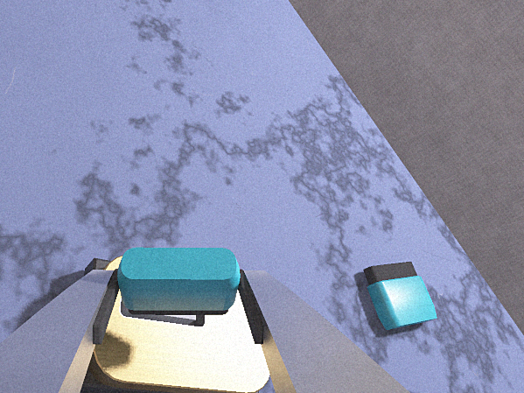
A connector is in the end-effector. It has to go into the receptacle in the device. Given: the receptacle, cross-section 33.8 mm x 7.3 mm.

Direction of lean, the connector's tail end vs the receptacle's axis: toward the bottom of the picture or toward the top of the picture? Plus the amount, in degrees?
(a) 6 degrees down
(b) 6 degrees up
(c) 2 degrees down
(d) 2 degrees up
b
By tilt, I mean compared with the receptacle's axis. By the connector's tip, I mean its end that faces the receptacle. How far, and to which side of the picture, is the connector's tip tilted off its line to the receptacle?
24° to the right
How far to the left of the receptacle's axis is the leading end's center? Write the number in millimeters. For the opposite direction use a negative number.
+2.9
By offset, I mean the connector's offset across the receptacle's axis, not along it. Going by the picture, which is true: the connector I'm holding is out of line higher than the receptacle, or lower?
lower
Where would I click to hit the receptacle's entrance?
(164,311)
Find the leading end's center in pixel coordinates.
(178,304)
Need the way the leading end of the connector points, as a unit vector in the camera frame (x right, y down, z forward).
[-0.02, 0.67, 0.74]
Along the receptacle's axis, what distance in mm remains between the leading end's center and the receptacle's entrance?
19.8 mm
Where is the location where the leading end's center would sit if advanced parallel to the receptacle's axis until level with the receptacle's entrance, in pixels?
(156,318)
